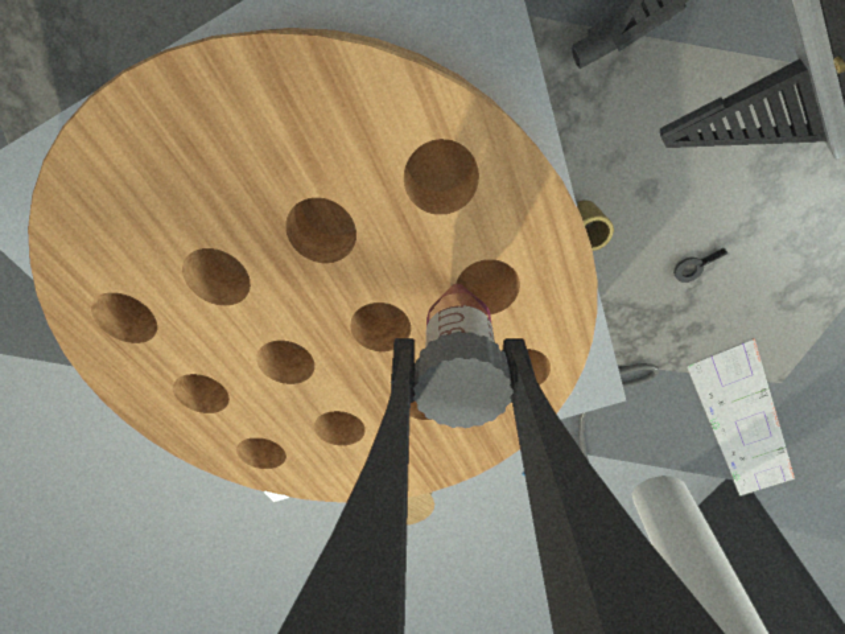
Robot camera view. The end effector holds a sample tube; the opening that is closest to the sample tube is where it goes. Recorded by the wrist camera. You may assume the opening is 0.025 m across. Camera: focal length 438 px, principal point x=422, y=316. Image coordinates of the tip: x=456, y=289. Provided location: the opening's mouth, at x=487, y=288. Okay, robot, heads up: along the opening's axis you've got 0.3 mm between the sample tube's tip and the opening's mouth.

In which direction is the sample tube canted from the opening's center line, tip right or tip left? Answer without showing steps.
right
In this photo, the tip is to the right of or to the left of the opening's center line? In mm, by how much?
left, 11.5 mm
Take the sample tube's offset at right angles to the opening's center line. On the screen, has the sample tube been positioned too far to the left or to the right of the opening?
It has been positioned too far to the left.
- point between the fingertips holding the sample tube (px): x=458, y=348
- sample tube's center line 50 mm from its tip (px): x=462, y=380
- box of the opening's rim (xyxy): [454, 259, 519, 315]
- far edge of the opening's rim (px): x=491, y=314
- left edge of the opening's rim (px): x=455, y=294
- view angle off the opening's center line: 32°
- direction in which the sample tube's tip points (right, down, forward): [0.03, -0.58, 0.81]
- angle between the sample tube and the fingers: 2°
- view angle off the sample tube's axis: 32°
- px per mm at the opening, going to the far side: 2.2
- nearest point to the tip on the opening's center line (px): x=487, y=288
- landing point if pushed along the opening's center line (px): x=456, y=289
